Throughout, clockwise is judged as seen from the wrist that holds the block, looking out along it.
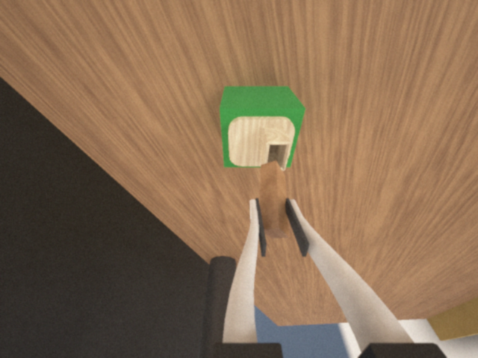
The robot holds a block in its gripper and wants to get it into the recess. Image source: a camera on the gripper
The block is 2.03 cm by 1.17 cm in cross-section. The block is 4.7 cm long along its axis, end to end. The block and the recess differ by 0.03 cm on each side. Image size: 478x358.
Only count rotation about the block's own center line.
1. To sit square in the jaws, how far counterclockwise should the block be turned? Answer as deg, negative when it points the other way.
-29.9
